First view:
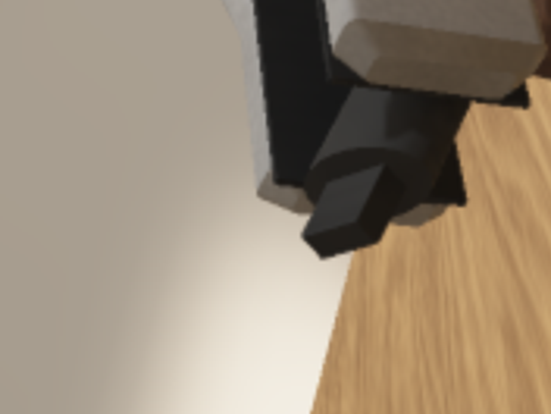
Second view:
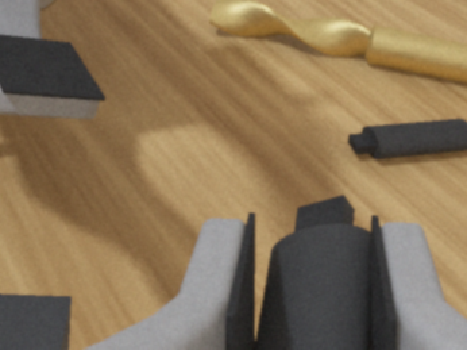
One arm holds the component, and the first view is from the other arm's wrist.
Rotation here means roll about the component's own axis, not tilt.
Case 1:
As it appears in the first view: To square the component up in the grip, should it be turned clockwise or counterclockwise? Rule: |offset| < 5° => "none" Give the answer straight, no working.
counterclockwise
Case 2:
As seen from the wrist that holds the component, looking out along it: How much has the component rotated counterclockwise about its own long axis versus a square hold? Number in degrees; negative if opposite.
29
